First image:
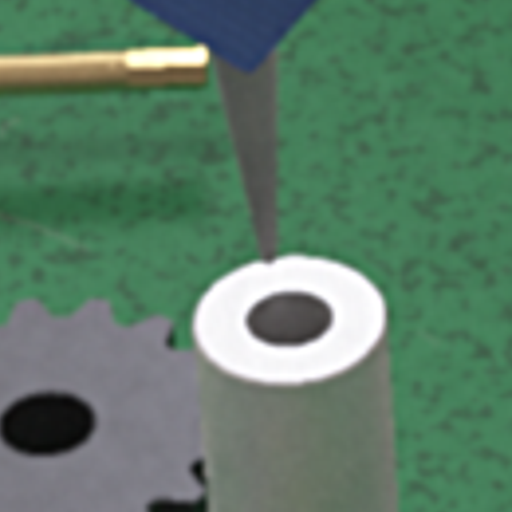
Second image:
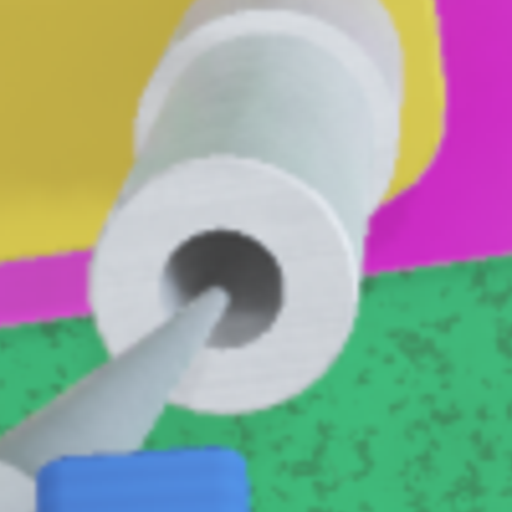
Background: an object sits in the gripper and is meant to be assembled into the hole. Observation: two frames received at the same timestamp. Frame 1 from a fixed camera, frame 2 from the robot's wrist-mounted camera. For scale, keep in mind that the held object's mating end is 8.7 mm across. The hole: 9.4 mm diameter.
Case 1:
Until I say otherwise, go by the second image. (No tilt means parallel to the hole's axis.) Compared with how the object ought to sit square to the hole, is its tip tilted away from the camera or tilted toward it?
Toward it
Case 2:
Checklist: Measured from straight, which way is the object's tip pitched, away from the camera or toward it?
The tip is pitched 3° toward the camera.
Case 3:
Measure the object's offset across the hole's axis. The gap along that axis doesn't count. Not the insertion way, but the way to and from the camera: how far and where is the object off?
1.7 mm too close to the camera
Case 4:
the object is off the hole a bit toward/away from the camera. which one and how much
toward, 1.7 mm
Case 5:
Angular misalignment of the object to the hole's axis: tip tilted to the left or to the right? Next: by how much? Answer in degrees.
10° right
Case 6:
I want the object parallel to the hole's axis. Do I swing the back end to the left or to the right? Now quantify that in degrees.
10° right
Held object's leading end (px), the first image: [269, 259]
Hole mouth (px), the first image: [289, 318]
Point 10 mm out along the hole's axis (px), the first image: [284, 245]
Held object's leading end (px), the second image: [216, 299]
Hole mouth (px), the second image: [221, 289]
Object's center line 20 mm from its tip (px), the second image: [130, 391]
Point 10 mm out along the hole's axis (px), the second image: [209, 331]
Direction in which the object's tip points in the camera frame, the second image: [0.39, -0.38, 0.84]
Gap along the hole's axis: 7.8 mm
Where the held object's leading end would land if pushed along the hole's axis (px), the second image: [225, 267]
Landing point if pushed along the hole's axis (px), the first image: [273, 316]
